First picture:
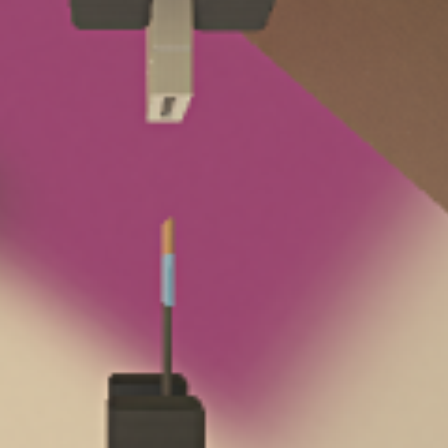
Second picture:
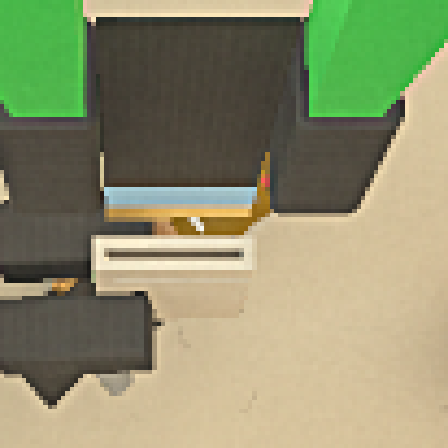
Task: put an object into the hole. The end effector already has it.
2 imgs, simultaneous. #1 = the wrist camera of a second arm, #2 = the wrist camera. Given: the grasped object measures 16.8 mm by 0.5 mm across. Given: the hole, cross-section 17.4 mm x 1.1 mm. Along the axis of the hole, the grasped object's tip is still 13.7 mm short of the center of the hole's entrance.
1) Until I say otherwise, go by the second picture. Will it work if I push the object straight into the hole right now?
Yes. It's lined up and straight, so guide it straight in.
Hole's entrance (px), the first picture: [167, 108]
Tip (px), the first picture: [167, 221]
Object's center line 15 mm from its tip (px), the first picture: [167, 346]
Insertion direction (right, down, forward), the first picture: [0.00, -1.00, 0.05]
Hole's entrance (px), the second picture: [173, 253]
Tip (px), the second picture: [177, 216]
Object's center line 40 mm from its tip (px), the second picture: [195, 57]
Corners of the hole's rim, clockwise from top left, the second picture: [106, 249], [241, 248], [241, 257], [106, 257]
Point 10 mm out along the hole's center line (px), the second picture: [176, 227]
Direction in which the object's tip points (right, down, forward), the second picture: [-0.04, 0.16, 0.99]
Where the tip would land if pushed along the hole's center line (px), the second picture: [173, 253]
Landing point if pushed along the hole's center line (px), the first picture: [167, 108]
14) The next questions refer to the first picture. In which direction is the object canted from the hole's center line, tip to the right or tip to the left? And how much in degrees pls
0°
